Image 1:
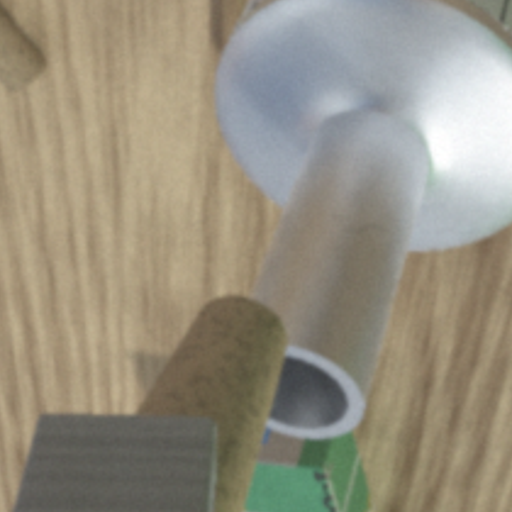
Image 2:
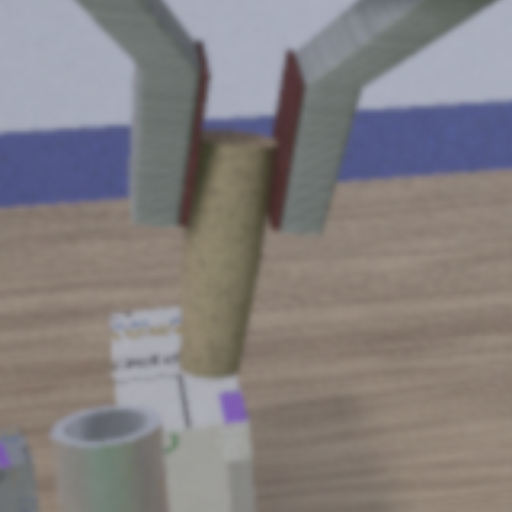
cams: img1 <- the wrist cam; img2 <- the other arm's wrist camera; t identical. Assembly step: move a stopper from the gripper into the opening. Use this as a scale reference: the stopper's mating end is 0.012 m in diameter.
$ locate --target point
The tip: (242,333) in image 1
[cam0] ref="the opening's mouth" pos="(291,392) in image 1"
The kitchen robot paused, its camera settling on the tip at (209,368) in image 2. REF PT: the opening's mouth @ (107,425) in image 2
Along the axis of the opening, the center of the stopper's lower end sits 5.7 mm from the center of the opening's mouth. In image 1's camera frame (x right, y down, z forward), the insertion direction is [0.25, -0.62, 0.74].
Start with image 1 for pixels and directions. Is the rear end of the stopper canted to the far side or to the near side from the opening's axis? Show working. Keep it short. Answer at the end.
Tip at (242,333)
10 mm back along its center line: (209,406)
If it were straight, that would be at (209,418)
The difference has a component of 10.3 px to the near side
At about 6.14 px/mm, that's 10.3 / 6.14 = 1.7 mm
Its rear end leans asin(1.7 / 10) = 10° that way, so its tip points to the far side
Answer: Near side
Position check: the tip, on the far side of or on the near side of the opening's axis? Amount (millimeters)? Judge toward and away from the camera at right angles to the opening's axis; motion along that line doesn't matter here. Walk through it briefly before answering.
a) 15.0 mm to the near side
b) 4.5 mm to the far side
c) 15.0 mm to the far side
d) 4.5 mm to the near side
Image 1: tip at (242,333), opening at (291,392)
Image 2: tip at (209,368), opening at (107,425)
Let g be the gap along the axis, d the offset away from image 1's camera, and s the offset to the right in image 1
s ≈ -6.8 mm
In image 1 it looks -3.8 mm out along the axis: 0.83 g + 0.56 d + 0.02 s = -3.8
In image 2 it looks 16.0 mm across the axis (right is positive): -0.98 d - 0.19 s = 16.0
Solving: g = 5.7 mm, d = -15.0 mm
Answer: a
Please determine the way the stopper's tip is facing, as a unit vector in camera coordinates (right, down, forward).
[0.24, -0.49, 0.84]
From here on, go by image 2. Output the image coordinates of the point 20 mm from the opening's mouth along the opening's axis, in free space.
(95,301)
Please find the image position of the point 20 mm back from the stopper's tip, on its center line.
(223,248)
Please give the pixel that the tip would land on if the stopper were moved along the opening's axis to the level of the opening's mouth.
(211,402)
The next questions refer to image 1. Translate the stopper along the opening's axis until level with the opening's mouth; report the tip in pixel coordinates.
(259,289)
